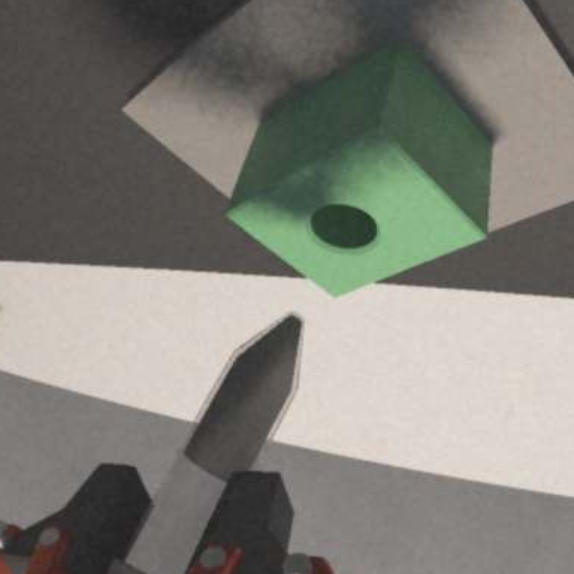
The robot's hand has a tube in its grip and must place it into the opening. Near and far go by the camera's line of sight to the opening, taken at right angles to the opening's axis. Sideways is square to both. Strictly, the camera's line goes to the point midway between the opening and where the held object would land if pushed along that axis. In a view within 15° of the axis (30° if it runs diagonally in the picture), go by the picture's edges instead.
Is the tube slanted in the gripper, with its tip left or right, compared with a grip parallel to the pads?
right
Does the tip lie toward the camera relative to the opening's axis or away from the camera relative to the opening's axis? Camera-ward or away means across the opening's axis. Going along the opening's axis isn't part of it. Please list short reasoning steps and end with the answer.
Tip at (297, 316), opening at (343, 230)
Gap along the axis ≈ 28.2 mm
Pushed straight in, it lands at (319, 219)
Its miss has a component of 5.8 px toward the camera
Scale that way ≈ 2.62 px/mm
Offset = 5.8 / 2.62 = 2.2 mm
Answer: toward
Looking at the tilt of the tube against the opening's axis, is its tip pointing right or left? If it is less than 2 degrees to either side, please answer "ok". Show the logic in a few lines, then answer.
Tip at (297, 316)
50 mm back along its center line: (186, 521)
If it were straight, that would be at (258, 541)
The difference has a component of 77.1 px left
At about 5.08 px/mm, that's 77.1 / 5.08 = 15.2 mm
Its back end leans asin(15.2 / 50) = 18° that way, so its tip points right
Answer: right
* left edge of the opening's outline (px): (309, 223)
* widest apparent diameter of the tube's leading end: 18 px
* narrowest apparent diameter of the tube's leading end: 7 px
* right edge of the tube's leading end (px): (305, 321)
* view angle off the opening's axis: 51 degrees
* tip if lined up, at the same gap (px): (323, 327)
